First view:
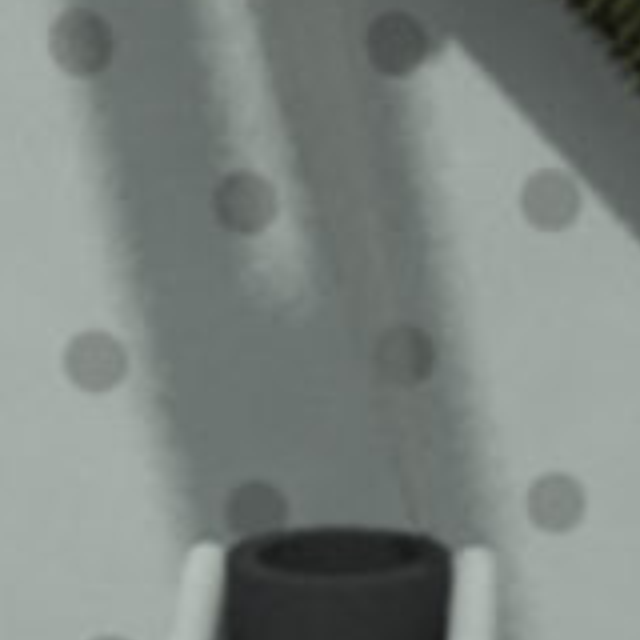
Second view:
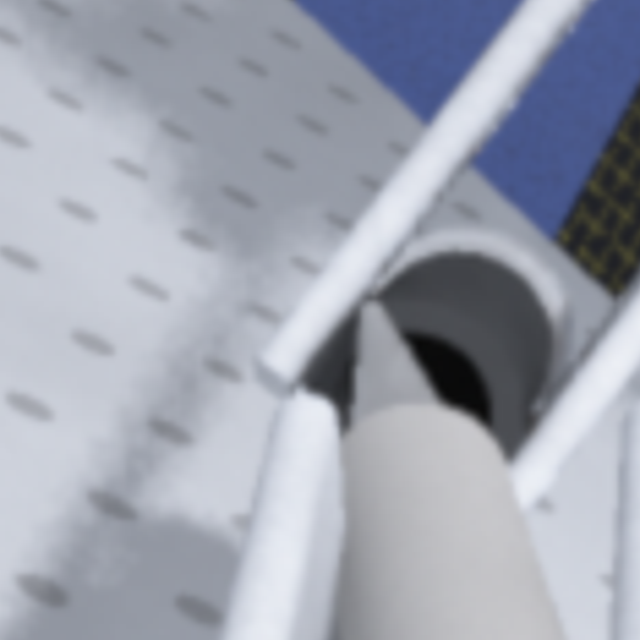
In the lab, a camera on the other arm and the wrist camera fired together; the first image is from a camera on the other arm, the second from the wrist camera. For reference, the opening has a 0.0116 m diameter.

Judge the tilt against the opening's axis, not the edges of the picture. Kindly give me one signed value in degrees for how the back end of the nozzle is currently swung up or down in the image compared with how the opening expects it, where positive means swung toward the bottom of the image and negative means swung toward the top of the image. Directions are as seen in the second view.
+9°
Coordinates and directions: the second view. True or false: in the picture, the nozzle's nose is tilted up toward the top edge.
True
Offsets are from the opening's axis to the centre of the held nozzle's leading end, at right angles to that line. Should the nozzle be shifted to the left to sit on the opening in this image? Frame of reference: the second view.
No
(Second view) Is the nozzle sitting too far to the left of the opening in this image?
Yes
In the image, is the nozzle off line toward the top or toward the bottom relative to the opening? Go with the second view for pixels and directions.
Toward the top
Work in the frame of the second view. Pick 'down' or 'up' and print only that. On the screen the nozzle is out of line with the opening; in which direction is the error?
up
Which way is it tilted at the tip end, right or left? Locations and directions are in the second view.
left
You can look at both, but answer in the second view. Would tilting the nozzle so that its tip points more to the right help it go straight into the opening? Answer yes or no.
yes
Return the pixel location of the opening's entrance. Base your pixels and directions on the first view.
(338, 554)
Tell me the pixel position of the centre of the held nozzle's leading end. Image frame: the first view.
(427, 533)
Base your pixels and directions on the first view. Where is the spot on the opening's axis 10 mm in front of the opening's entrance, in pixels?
(336, 414)
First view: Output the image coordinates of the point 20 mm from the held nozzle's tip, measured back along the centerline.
(361, 244)
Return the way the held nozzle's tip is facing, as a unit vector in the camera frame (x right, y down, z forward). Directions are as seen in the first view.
[0.20, 0.94, 0.29]
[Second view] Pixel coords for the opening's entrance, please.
(412, 410)
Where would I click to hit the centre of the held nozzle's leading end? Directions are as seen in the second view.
(371, 312)
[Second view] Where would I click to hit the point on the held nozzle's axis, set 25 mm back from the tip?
(395, 411)
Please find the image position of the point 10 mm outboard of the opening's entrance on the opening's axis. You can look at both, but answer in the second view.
(398, 430)
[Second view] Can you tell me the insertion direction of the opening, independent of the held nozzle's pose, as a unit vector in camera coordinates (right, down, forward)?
[-0.02, -0.20, 0.98]
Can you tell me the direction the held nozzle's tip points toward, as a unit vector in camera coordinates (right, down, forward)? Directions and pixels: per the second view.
[-0.18, -0.34, 0.92]
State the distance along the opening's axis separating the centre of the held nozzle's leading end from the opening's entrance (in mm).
2.8
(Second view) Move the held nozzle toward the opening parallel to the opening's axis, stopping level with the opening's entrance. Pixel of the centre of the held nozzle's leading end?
(375, 308)
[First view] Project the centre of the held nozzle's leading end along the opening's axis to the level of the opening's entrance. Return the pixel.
(427, 572)
